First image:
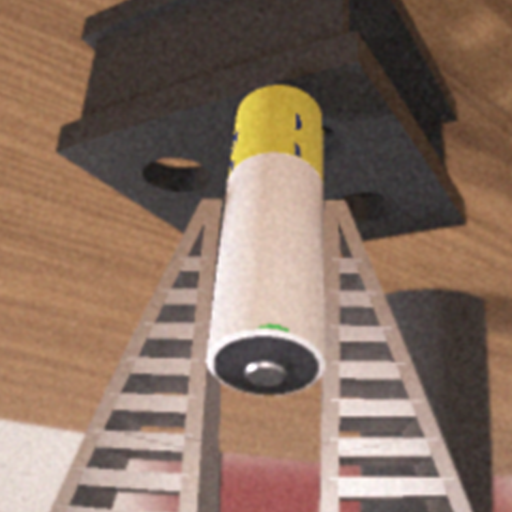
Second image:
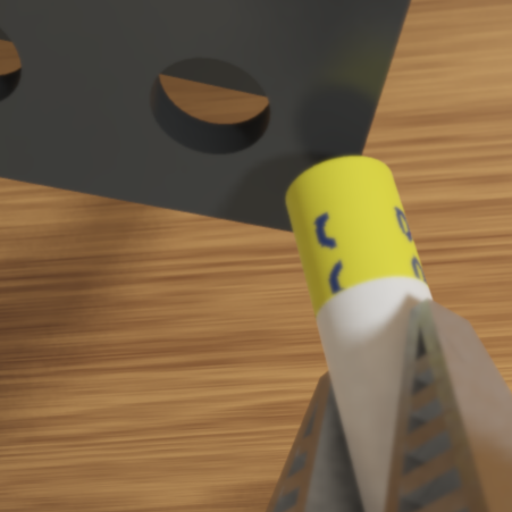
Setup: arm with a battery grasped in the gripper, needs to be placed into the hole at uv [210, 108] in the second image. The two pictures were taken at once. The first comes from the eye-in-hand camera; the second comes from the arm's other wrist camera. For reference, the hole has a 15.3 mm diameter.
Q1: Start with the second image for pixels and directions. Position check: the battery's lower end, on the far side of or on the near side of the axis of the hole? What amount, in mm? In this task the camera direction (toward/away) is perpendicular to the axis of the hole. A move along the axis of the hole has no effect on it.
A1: 5.1 mm to the far side
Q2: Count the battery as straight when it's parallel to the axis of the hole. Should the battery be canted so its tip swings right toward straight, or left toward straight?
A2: Right
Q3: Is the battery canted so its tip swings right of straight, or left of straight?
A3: Left
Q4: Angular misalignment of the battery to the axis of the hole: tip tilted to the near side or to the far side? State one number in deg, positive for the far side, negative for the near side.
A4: -11
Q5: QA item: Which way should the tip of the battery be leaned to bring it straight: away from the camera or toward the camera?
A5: The tip should be leaned 11° away from the camera.
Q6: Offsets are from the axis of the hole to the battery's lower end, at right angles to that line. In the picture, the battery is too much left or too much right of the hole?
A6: Too much right
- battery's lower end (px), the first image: (279, 119)
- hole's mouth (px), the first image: (306, 144)
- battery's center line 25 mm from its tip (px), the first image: (273, 222)
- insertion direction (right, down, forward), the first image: [0.01, -0.94, 0.35]
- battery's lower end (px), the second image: (338, 187)
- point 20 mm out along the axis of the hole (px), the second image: (187, 217)
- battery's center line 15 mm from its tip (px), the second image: (367, 286)
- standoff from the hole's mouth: 5.7 mm
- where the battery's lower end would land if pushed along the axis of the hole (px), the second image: (340, 159)
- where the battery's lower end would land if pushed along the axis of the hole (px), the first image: (280, 91)
